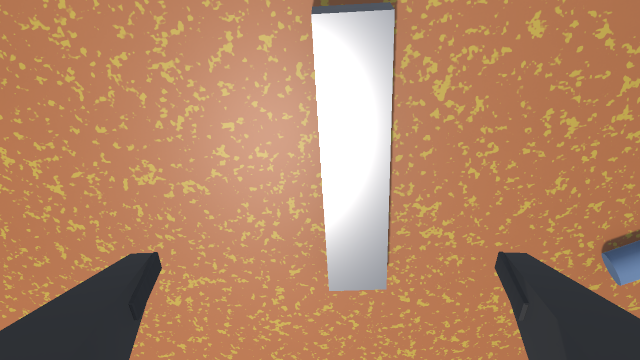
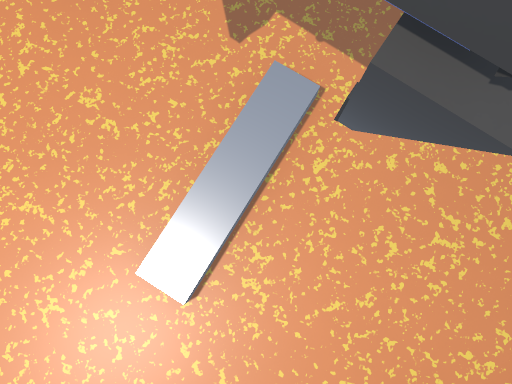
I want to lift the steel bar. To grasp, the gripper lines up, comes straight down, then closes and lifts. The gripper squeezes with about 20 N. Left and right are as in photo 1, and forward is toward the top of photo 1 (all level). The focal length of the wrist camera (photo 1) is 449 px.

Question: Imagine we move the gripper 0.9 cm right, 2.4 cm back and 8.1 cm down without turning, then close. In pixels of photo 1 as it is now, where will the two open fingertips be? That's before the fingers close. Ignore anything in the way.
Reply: [252, 172] and [443, 171]

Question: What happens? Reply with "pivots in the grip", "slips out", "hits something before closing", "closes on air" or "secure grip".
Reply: secure grip

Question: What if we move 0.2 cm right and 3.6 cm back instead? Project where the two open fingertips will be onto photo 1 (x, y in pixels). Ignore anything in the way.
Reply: [192, 356] and [477, 356]

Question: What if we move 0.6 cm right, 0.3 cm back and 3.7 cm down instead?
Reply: [218, 187] and [475, 186]
